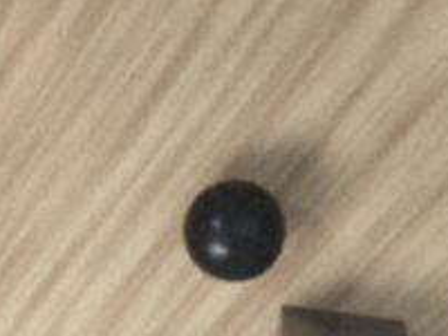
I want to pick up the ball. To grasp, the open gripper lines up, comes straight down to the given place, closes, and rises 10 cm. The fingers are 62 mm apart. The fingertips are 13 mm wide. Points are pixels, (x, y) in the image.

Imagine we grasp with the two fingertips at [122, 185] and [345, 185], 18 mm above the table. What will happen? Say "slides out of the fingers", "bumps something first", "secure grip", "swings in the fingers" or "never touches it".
slides out of the fingers
